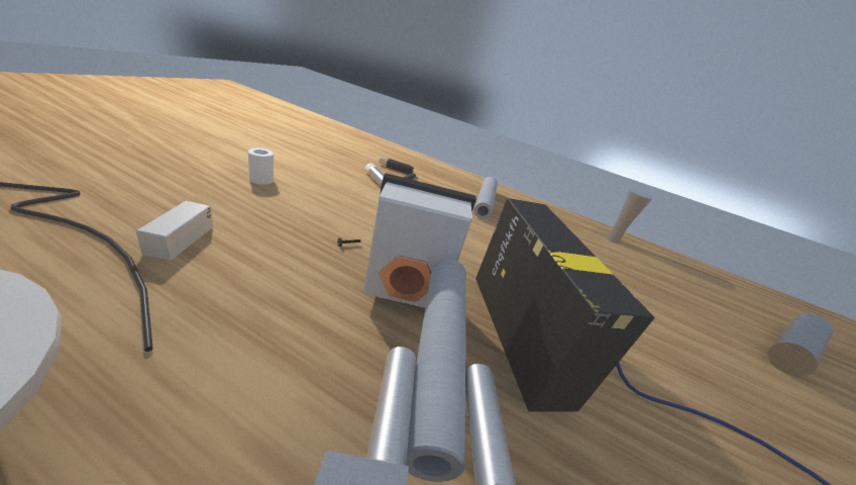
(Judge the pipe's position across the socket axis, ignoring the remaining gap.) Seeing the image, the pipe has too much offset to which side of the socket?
The right

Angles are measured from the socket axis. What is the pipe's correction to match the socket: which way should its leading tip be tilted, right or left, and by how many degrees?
Left, 2.2 degrees

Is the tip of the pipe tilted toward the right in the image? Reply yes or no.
yes

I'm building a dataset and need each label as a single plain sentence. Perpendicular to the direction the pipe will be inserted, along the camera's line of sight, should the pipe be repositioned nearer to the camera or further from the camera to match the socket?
It should be repositioned further from the camera.
